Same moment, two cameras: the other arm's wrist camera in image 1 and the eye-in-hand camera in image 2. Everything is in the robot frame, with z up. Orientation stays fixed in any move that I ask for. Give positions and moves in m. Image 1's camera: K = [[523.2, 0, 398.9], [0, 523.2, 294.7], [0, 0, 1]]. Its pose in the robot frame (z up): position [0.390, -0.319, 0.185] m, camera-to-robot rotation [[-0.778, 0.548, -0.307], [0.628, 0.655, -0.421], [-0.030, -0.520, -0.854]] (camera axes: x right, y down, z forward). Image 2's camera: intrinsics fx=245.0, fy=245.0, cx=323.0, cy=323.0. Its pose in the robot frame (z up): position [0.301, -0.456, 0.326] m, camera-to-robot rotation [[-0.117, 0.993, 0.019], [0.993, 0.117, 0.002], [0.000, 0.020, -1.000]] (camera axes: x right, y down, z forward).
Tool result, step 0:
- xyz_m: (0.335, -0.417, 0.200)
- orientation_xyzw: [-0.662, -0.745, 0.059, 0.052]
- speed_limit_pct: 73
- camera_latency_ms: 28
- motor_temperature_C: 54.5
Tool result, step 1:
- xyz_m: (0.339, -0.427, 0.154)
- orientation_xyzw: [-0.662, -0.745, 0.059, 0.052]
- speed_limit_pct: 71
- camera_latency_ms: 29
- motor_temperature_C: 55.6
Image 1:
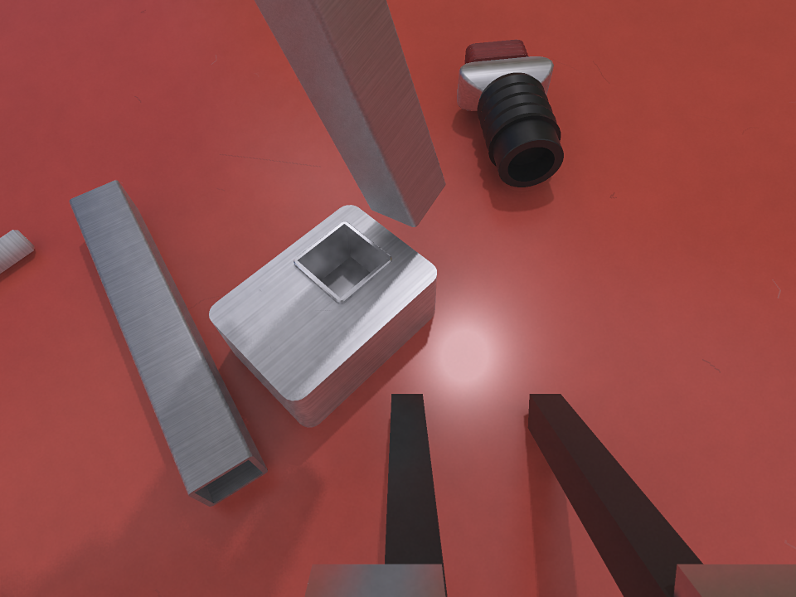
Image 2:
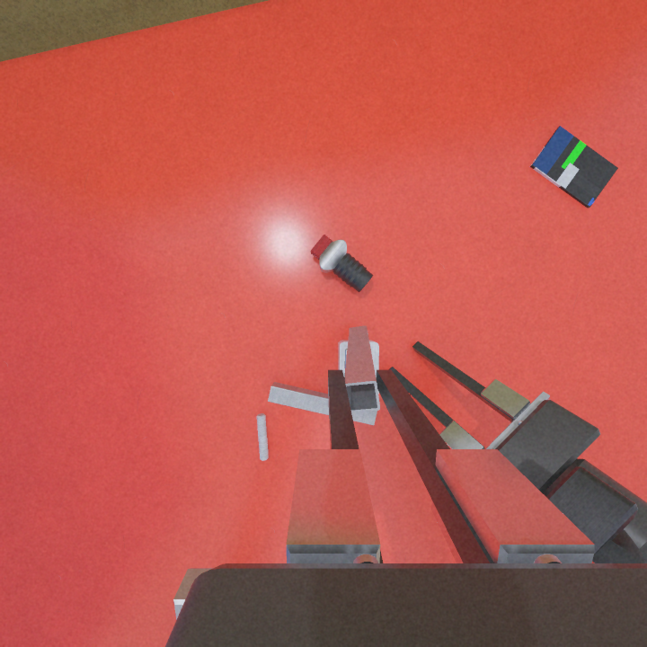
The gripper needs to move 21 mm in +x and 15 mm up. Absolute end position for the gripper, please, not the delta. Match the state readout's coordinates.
(0.360, -0.427, 0.169)
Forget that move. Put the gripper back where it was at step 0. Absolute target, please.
(0.335, -0.417, 0.200)
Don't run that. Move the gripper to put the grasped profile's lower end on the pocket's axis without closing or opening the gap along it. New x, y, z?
(0.368, -0.426, 0.154)
